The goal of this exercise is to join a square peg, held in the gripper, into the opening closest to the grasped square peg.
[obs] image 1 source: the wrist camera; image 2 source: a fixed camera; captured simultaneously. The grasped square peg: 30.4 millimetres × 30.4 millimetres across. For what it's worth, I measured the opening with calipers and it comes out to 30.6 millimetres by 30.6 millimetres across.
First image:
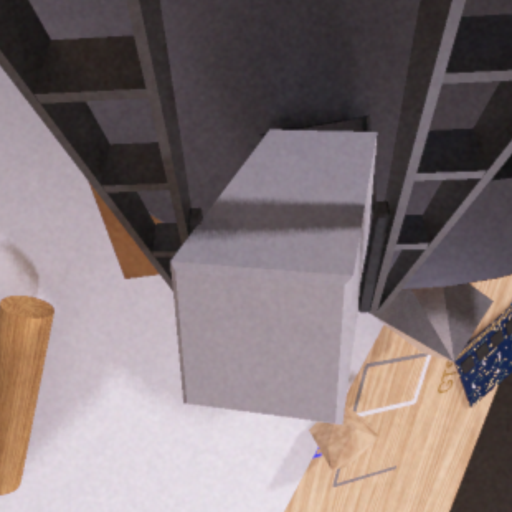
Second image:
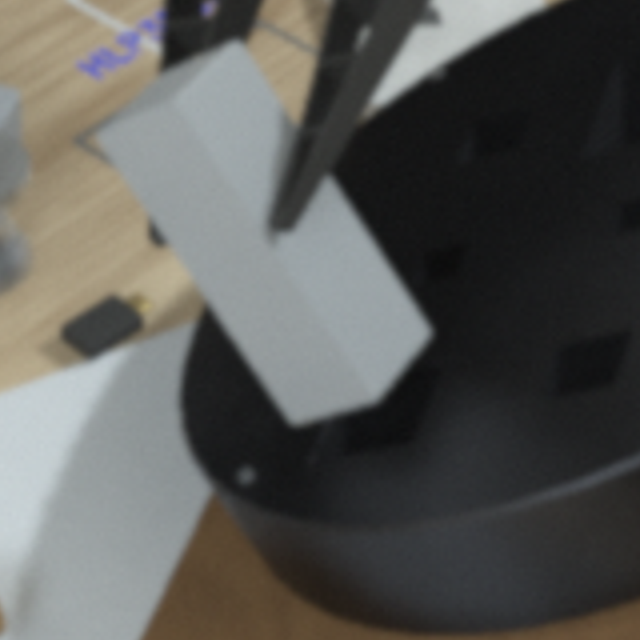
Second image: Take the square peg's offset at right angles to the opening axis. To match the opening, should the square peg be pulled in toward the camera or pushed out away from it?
Pulled in
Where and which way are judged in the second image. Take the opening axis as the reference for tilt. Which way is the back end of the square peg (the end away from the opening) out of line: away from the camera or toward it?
Away from the camera
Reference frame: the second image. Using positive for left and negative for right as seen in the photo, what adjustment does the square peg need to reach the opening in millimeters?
+1.2 mm
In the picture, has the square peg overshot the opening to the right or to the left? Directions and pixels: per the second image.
It has overshot to the right.
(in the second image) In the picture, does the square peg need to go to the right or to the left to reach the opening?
It needs to go to the left.
